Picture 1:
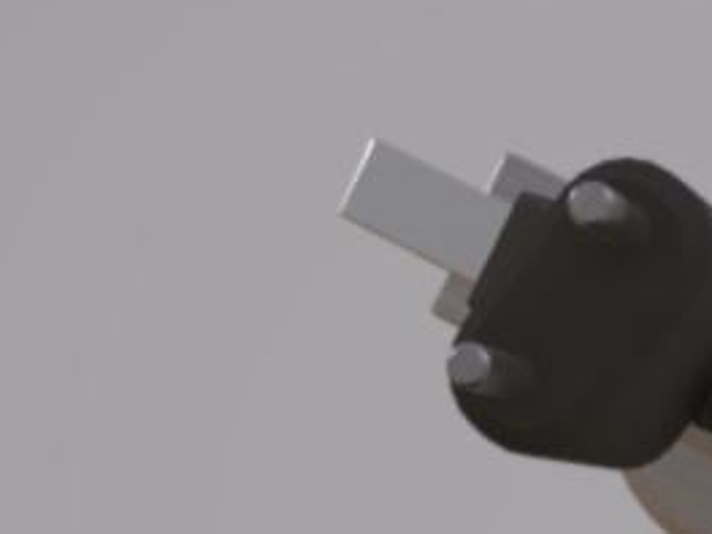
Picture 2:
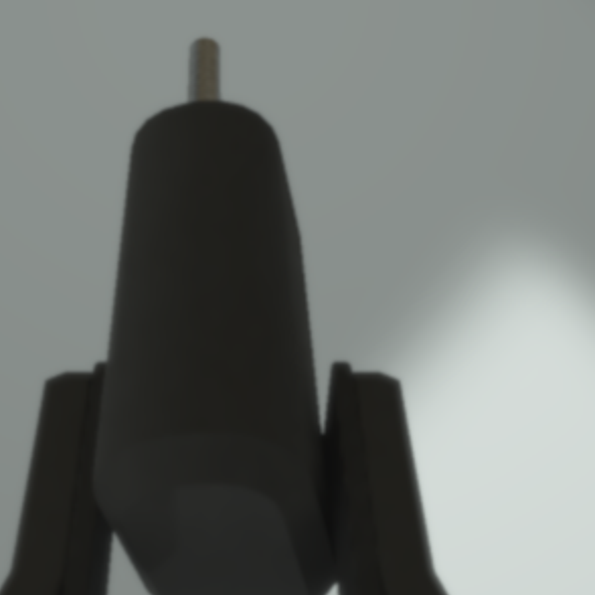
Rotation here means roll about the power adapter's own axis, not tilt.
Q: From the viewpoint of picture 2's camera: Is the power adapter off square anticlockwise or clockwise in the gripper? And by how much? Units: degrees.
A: Anticlockwise, 12°
